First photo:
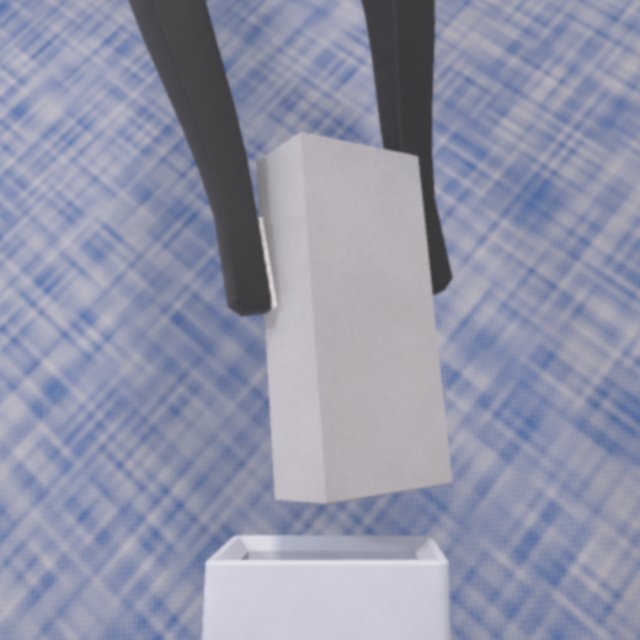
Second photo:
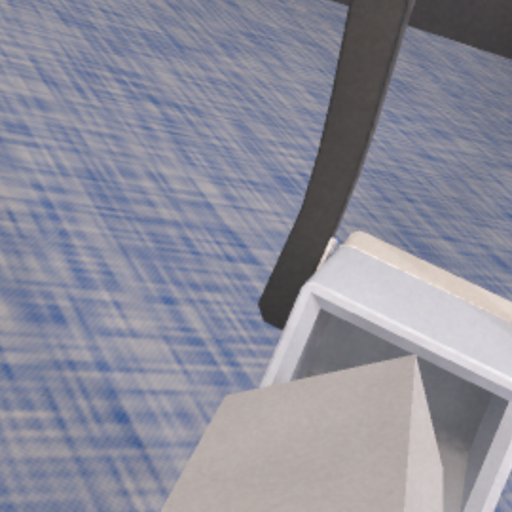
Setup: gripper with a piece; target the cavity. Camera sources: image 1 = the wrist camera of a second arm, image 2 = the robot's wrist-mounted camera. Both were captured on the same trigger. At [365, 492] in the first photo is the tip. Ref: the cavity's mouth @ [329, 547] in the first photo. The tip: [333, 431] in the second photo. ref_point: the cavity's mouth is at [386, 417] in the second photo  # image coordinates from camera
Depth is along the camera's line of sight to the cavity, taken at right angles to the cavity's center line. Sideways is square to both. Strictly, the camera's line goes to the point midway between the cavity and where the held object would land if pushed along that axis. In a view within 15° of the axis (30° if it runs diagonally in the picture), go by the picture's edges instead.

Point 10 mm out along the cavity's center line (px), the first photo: [330, 483]
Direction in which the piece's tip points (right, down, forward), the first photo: [0.08, 0.98, -0.21]
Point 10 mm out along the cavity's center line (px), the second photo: [376, 443]
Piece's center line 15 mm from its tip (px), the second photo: [321, 479]
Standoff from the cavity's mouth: 8.4 mm
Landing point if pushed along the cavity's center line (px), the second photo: [343, 410]
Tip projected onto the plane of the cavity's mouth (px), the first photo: [365, 545]
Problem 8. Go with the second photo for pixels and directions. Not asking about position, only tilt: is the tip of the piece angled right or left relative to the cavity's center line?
Left
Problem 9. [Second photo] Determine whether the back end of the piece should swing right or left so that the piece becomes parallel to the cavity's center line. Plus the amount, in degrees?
5° left
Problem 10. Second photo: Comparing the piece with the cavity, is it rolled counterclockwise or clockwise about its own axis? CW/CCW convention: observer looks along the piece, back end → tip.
Counterclockwise
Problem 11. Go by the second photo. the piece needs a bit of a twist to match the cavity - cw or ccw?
cw
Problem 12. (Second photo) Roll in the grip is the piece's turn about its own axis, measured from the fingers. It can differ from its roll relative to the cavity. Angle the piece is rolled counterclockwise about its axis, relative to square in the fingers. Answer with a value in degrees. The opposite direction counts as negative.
13
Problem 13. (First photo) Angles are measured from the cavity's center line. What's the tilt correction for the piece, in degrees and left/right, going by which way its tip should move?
5° left
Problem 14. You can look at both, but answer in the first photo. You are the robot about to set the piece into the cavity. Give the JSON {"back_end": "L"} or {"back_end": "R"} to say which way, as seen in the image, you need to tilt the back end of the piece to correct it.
{"back_end": "R"}
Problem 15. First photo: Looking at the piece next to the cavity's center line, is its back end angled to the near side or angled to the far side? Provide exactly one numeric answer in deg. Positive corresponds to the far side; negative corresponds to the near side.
0
